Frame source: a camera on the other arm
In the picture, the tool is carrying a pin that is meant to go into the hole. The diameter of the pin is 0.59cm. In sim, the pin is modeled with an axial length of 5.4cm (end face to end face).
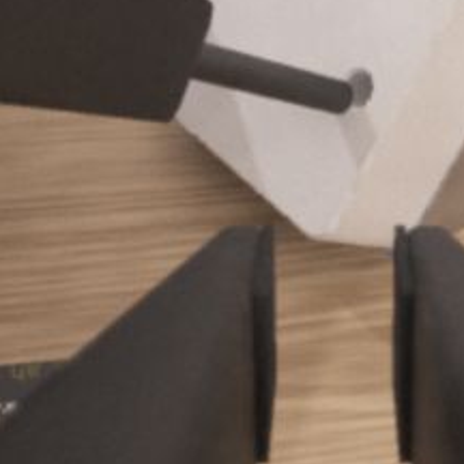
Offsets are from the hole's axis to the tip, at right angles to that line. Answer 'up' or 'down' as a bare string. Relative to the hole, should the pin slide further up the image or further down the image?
up
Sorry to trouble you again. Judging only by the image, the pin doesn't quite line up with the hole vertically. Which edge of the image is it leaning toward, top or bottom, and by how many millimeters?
Bottom, 2.1 mm
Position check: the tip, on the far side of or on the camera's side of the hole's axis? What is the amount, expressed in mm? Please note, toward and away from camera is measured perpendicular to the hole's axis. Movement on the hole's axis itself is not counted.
1.9 mm to the far side
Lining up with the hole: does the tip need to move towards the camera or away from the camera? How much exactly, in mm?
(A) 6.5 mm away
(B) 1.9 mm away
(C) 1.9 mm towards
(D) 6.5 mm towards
C
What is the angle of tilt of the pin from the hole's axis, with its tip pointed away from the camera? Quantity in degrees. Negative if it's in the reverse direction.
0.0
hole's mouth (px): (356, 89)
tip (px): (339, 97)
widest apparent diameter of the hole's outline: 37 px
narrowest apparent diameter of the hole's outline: 28 px
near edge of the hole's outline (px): (370, 92)
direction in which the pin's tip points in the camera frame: [0.63, 0.15, 0.77]
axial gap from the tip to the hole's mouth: 1.4 mm
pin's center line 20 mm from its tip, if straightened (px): (259, 76)
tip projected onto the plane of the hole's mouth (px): (344, 98)
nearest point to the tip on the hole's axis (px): (351, 87)
